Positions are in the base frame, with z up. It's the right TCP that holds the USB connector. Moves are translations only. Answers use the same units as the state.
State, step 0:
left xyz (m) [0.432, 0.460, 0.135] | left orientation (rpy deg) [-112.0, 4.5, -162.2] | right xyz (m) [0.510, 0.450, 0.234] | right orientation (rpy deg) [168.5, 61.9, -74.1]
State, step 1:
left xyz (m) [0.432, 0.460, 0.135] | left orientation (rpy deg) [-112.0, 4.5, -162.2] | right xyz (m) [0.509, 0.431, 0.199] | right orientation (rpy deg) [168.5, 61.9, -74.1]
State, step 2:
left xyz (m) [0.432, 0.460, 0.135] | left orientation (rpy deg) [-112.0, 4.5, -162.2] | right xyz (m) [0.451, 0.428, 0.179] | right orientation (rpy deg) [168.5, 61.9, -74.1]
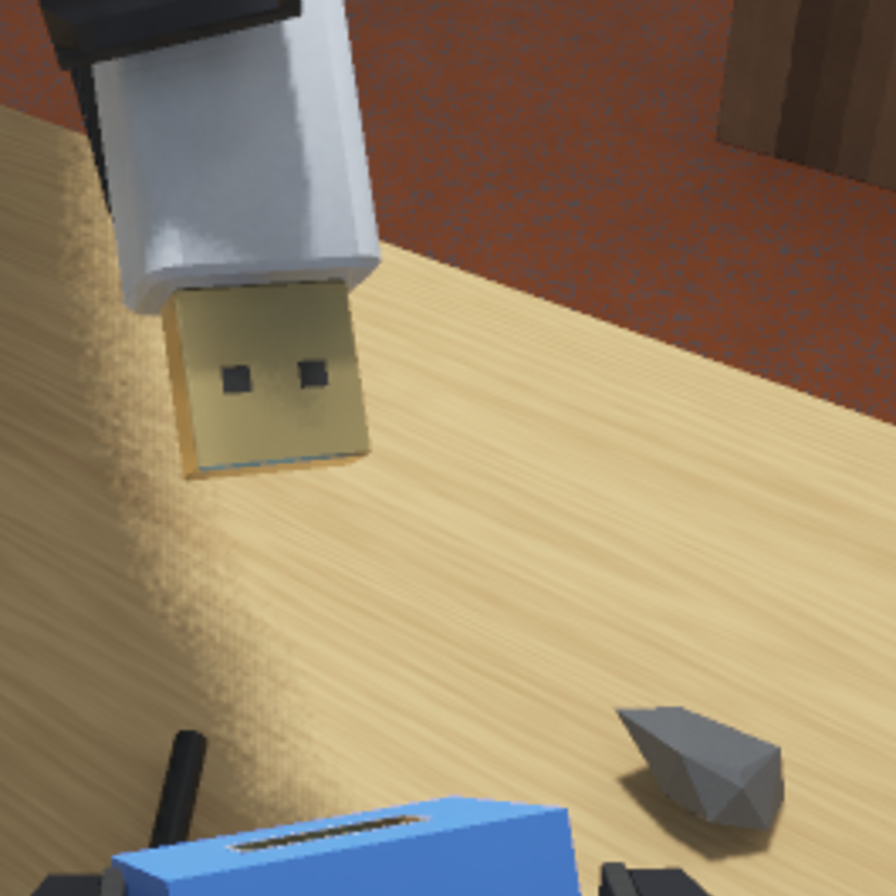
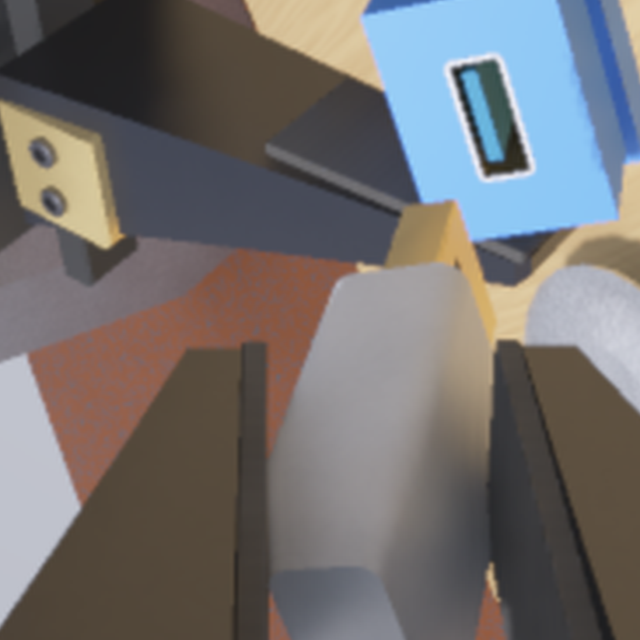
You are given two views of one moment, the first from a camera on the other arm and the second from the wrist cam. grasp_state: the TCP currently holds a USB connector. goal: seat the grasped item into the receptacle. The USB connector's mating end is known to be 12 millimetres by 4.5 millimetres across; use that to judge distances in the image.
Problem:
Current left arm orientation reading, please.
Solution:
[-112.0, 4.5, -162.2]

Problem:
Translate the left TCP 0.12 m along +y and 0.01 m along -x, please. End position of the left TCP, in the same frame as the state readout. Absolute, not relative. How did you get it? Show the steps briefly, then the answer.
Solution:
Now at [0.432, 0.460, 0.135]
Move by [-0.010, 0.120, 0.000]
x: 0.432 - 0.010 = 0.422
y: 0.460 + 0.120 = 0.580
z: 0.135 + 0.000 = 0.135
So: [0.422, 0.580, 0.135]

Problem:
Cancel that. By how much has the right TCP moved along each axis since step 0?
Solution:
[-0.059, -0.022, -0.055]
